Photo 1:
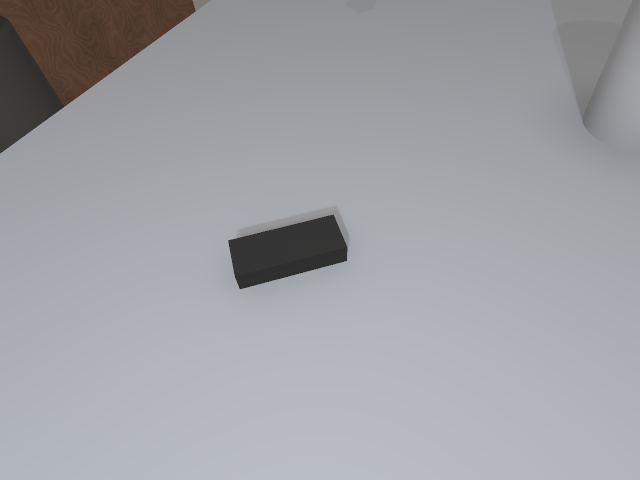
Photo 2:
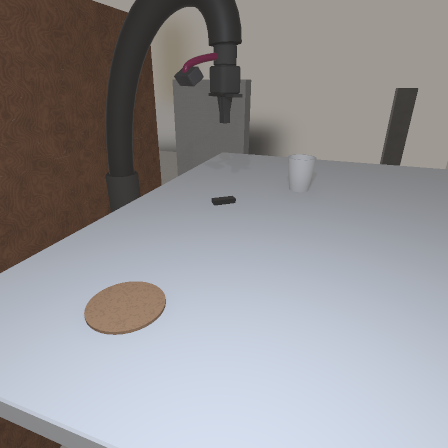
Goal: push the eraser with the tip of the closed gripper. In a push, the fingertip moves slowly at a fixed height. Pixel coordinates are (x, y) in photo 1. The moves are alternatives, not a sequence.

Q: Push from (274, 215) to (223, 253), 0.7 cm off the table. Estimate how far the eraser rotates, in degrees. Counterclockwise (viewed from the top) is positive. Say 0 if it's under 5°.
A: 19

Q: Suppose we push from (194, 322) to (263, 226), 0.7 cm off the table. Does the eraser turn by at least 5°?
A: Yes.

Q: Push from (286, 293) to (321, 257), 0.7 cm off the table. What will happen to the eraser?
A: It slides, and turns counterclockwise by about 20° (seen from above).
